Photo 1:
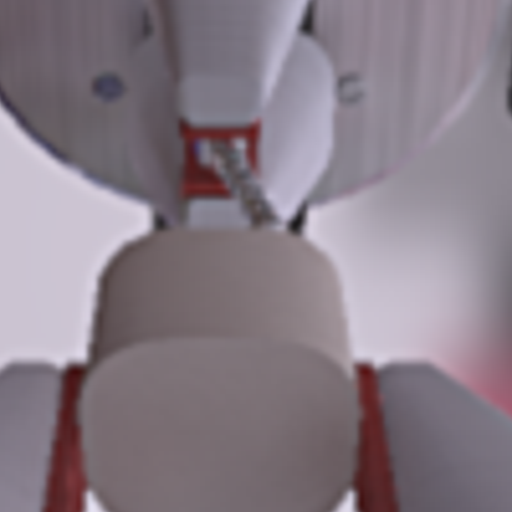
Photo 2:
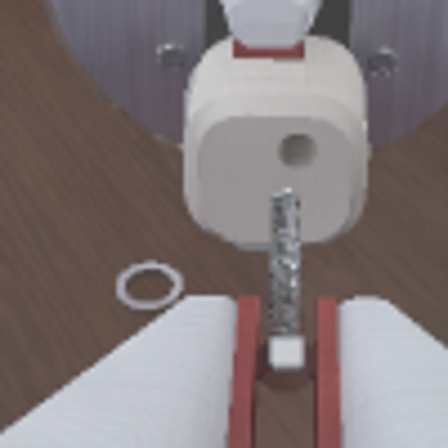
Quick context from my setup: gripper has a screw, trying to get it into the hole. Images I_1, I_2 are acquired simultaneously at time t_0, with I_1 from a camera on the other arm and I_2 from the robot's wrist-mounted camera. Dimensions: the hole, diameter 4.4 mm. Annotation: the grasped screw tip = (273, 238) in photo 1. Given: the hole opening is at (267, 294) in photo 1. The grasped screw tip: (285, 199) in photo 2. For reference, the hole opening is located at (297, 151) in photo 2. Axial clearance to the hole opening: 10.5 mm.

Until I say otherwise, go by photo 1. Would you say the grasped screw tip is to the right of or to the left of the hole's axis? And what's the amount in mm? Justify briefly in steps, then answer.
Tip at (273, 238), hole at (267, 294)
Gap along the axis ≈ 10.5 mm
Pushed straight in, it lands at (278, 306)
Its miss has a component of 10.9 px right
Scale that way ≈ 11.9 px/mm
Offset = 10.9 / 11.9 = 0.9 mm
Final answer: 0.9 mm right
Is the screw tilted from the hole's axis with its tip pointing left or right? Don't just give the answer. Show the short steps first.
Tip at (273, 238)
10 mm back along its center line: (243, 183)
If it were straight, that would be at (269, 184)
The difference has a component of 26.7 px left
At about 10.1 px/mm, that's 26.7 / 10.1 = 2.6 mm
Its rear end leans asin(2.6 / 10) = 15° that way, so its tip points right
Final answer: right
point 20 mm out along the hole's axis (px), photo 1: (259, 176)
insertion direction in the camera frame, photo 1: [0.03, 0.55, -0.83]
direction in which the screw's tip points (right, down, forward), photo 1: [0.29, 0.55, -0.78]
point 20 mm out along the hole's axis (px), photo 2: (296, 269)
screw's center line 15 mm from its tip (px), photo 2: (285, 329)
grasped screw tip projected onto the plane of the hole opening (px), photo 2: (287, 143)
